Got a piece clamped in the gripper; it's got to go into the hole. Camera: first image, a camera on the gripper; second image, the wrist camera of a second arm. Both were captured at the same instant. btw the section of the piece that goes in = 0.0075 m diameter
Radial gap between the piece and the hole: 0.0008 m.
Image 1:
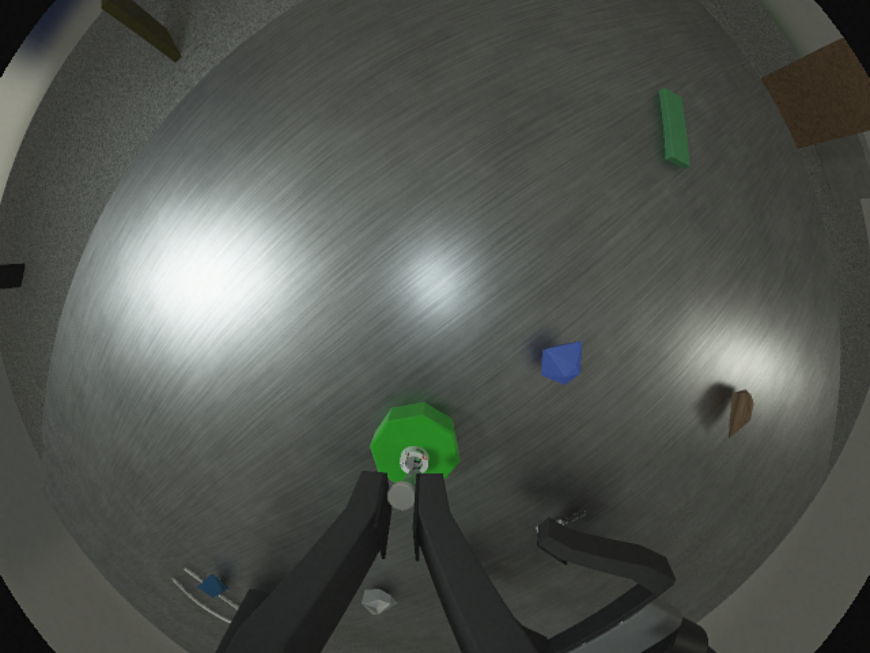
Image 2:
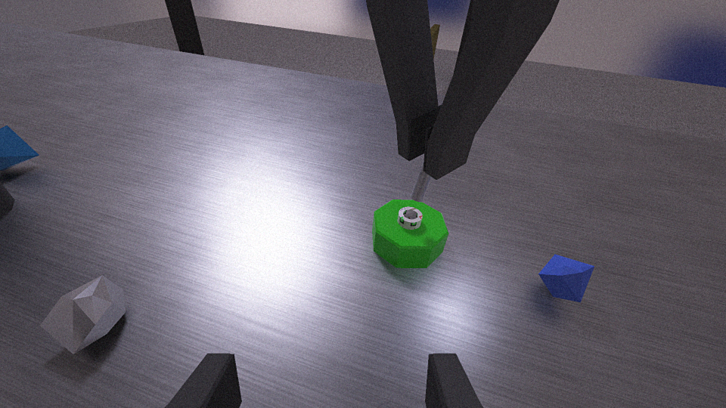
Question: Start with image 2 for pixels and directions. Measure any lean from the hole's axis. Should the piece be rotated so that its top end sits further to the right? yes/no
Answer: no

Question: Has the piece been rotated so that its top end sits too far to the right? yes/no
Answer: yes

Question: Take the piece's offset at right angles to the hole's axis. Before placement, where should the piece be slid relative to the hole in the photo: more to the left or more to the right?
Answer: It should be slid more to the left.

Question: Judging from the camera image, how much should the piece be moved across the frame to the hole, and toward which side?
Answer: 1.5 mm toward the left

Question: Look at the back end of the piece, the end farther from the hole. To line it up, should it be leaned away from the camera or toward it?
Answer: Toward it

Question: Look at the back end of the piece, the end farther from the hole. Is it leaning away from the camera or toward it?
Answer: Away
